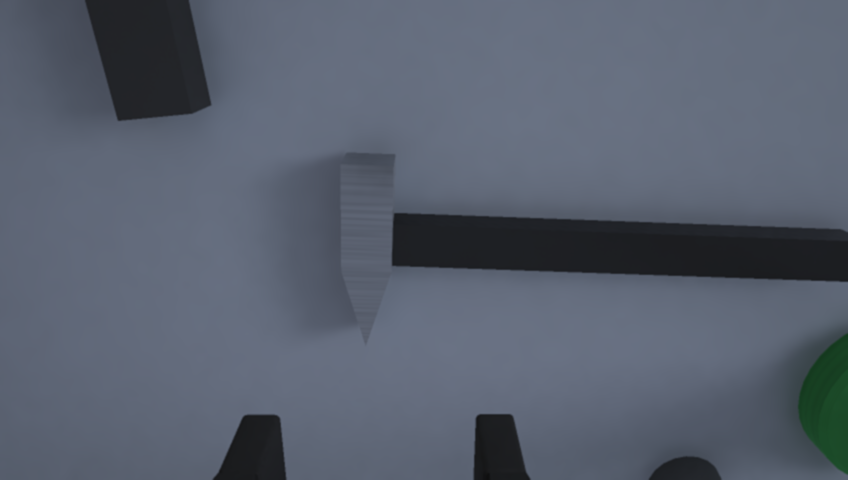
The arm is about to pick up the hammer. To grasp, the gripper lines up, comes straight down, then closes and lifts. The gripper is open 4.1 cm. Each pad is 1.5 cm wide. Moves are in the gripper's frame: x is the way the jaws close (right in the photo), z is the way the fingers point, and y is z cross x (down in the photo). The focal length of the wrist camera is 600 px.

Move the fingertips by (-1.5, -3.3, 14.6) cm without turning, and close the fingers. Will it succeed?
Yes.

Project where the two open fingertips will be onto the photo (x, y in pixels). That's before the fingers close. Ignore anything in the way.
(315, 150) and (412, 150)

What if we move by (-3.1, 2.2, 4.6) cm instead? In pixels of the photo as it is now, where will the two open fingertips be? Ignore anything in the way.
(221, 404) and (357, 404)

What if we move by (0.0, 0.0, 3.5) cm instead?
(311, 360) and (463, 360)

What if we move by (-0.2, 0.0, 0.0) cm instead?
(276, 448) and (466, 447)

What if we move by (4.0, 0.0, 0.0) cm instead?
(471, 447) and (661, 446)

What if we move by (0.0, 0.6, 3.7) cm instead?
(314, 374) and (462, 373)

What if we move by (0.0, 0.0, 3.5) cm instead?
(311, 359) and (463, 359)

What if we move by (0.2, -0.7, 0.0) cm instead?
(288, 422) and (482, 422)
